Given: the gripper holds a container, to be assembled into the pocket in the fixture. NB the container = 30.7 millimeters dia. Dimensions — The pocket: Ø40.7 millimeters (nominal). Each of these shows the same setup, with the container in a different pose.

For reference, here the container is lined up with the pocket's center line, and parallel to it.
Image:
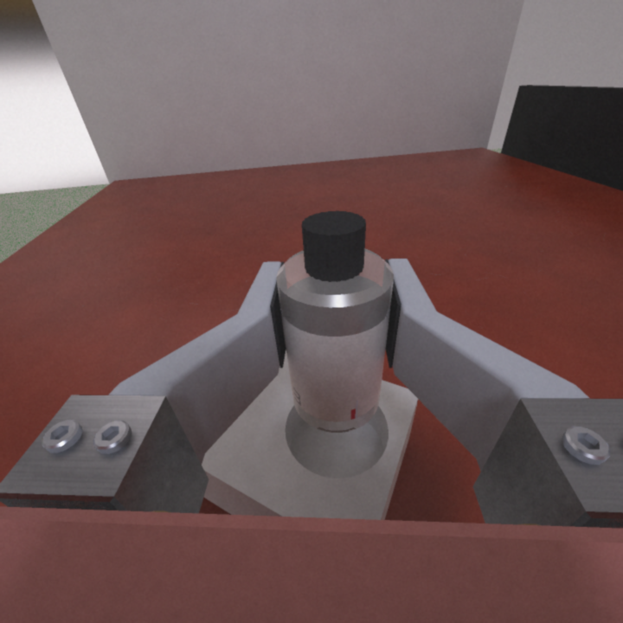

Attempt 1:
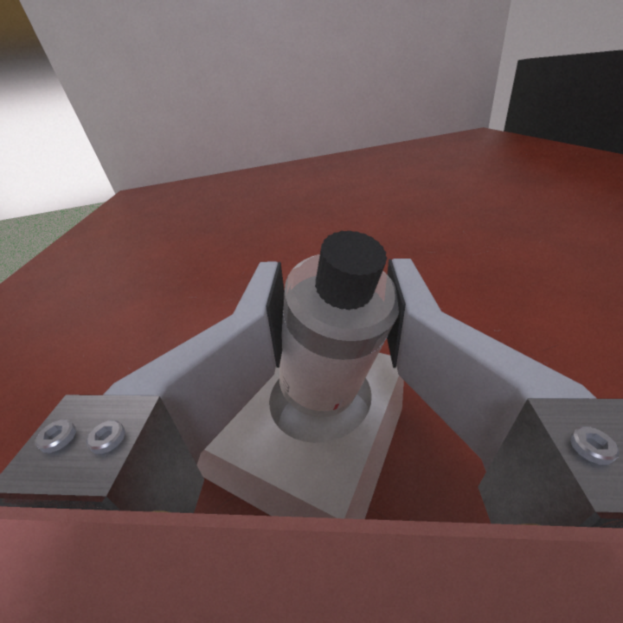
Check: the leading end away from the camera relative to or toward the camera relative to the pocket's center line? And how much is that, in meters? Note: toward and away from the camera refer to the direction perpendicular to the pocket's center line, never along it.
Away, 0.0023 m
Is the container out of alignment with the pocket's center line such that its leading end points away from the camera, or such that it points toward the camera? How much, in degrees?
Away, 16°
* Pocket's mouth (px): x=319, y=395

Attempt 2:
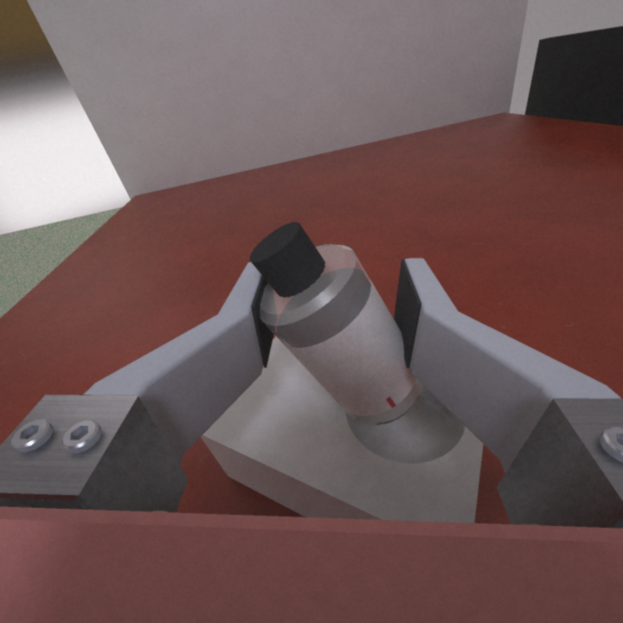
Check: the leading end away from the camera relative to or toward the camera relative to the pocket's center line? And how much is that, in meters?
Away, 0.0034 m
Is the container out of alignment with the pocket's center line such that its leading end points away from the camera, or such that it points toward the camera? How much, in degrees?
Away, 5°
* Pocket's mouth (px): x=402, y=406

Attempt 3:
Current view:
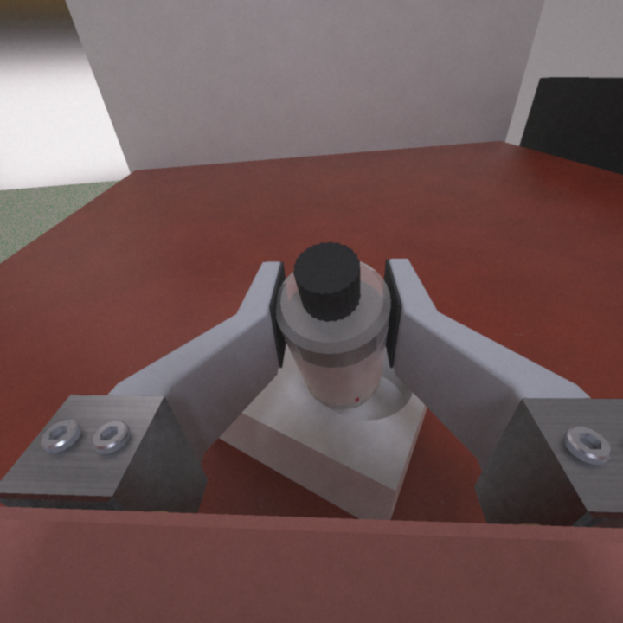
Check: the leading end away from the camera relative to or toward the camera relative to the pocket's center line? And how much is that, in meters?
Toward, 0.0024 m
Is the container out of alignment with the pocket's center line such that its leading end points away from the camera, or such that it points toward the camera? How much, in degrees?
Away, 21°
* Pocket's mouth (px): x=362, y=377

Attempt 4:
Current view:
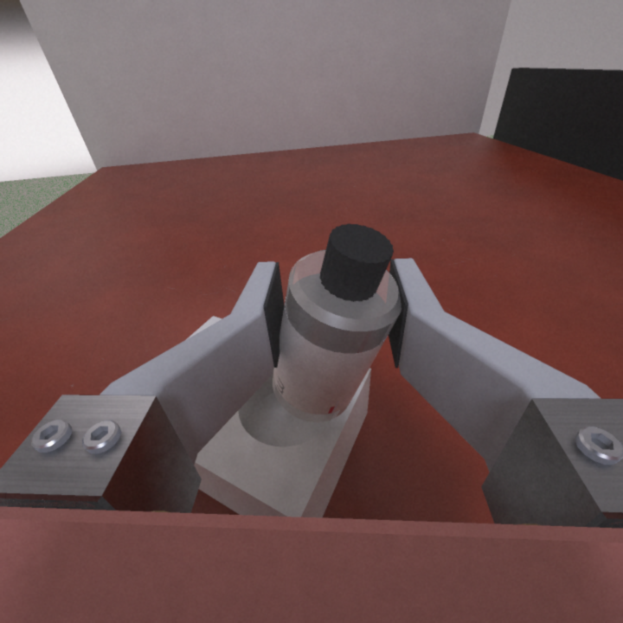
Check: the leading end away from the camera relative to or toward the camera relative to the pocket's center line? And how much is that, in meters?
Toward, 0.0044 m
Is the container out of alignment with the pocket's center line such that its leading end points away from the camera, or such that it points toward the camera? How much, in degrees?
Away, 10°
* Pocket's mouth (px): x=287, y=399

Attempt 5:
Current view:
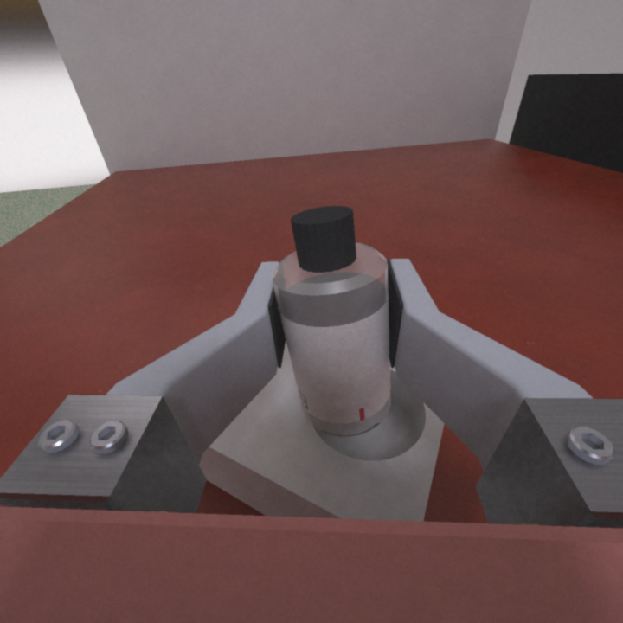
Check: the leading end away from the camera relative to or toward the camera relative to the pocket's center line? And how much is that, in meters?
Toward, 0.0014 m
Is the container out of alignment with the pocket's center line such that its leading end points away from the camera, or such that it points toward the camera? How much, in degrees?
Toward, 5°
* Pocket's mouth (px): x=365, y=405

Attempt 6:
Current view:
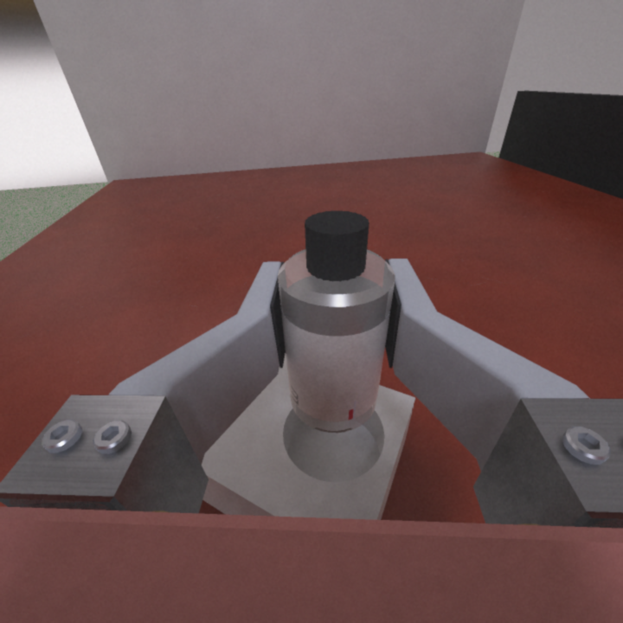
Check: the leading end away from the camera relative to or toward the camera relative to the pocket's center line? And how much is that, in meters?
Toward, 0.0004 m
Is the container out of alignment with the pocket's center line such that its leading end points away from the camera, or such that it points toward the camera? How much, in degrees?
0°
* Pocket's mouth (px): x=333, y=430

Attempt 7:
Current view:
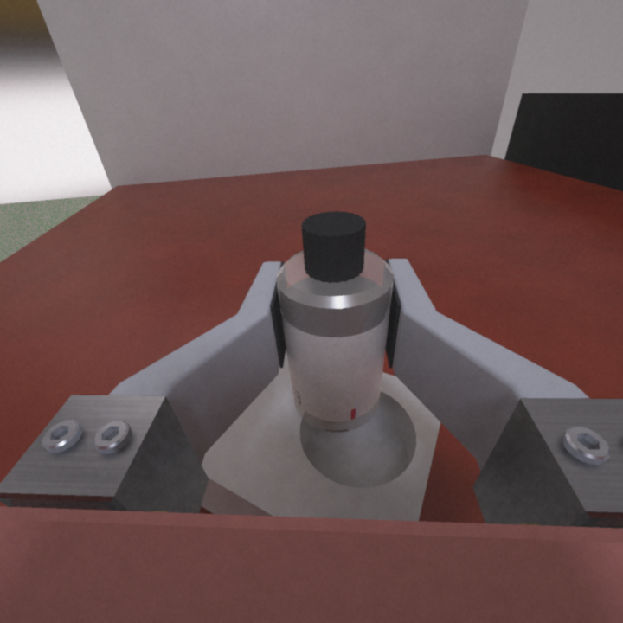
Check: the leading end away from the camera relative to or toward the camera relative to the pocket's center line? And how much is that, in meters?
Away, 0.0077 m
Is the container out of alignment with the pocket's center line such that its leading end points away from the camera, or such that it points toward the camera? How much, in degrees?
Away, 2°
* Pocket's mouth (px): x=356, y=429
